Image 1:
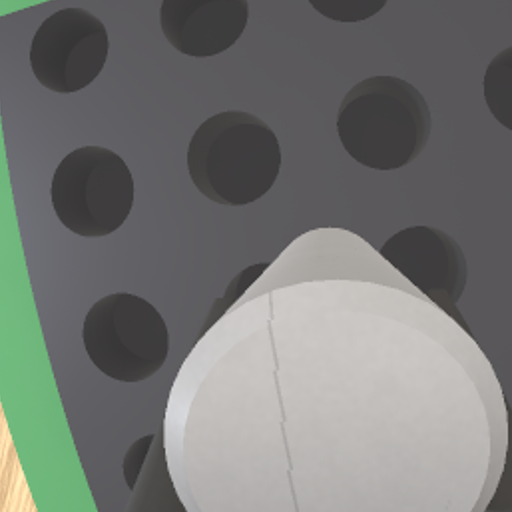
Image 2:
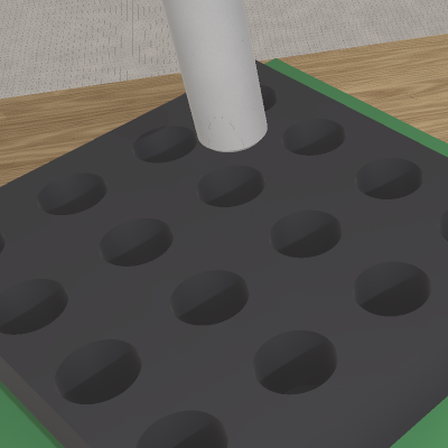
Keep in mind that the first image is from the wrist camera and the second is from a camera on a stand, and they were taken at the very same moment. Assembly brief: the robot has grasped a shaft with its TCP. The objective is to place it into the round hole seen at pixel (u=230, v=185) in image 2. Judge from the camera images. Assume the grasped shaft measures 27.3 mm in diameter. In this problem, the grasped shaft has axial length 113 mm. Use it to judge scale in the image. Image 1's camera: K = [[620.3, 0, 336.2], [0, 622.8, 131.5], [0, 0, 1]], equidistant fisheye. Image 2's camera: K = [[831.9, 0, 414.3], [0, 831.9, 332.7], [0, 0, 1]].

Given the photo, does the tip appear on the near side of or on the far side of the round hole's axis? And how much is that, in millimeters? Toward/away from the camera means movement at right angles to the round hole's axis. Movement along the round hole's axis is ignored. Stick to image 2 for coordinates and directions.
near side, 29.8 mm

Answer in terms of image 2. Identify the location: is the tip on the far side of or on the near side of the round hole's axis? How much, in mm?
near side, 29.8 mm

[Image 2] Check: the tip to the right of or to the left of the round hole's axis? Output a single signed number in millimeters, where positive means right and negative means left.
5.9

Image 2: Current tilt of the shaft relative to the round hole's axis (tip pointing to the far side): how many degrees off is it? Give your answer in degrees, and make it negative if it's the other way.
0
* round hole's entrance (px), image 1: (420, 273)
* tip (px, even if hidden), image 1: (329, 280)
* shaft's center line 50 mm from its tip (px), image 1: (330, 315)
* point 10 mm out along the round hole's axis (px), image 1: (425, 276)
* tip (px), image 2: (233, 135)
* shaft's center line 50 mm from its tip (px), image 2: (206, 12)
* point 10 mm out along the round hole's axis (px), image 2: (226, 167)
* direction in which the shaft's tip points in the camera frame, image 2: [0.03, 0.68, 0.73]
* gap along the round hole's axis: 44.5 mm
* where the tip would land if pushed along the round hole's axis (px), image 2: (253, 223)
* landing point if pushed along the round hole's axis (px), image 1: (328, 264)
